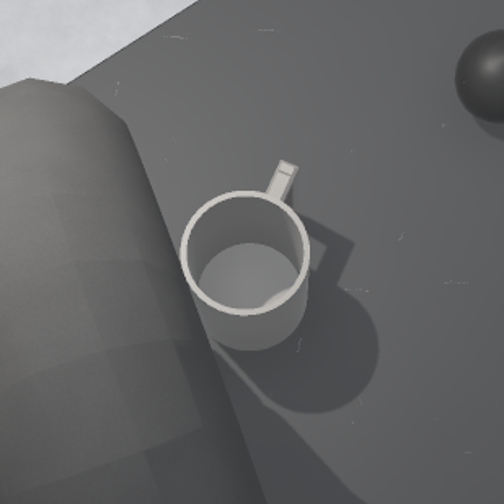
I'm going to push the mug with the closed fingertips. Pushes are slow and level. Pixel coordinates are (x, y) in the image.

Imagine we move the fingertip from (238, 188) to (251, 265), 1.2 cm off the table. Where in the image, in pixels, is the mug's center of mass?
(252, 268)

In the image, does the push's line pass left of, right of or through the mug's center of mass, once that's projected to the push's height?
Through it

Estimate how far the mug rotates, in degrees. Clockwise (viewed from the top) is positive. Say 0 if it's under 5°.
0
